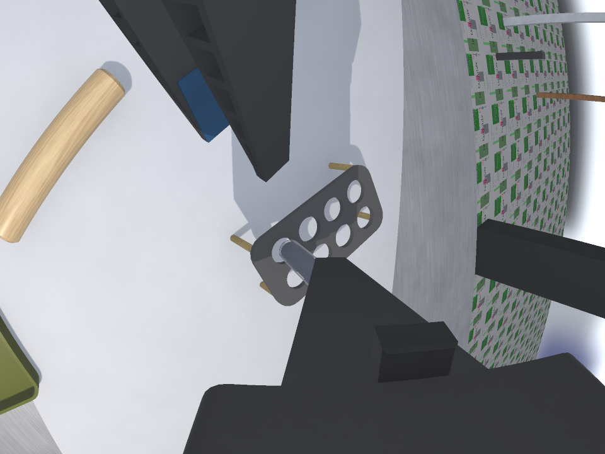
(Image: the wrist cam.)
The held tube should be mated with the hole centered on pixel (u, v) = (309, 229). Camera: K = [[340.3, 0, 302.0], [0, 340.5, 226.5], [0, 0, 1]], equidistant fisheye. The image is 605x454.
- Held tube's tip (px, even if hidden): [289, 250]
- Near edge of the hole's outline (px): [300, 225]
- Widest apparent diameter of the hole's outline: 27 px
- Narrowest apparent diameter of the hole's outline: 21 px
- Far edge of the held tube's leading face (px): [297, 253]
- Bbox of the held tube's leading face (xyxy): [279, 240, 298, 259]
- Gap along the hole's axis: 4.0 mm
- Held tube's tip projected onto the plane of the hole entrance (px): [285, 248]
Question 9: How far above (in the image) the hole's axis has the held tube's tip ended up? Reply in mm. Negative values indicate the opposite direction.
-17.3
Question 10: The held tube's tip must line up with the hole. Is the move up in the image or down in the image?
Up
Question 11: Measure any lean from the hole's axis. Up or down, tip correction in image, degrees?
Down 7°
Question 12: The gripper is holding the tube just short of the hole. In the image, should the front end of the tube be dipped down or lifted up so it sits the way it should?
down
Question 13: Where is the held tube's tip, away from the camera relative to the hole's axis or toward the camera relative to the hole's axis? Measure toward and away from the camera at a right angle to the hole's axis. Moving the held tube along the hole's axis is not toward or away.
Toward
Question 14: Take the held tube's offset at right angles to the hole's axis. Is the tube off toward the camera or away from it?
toward
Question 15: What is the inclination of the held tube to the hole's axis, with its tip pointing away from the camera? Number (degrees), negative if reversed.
11
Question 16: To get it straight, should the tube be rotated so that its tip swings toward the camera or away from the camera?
Toward the camera
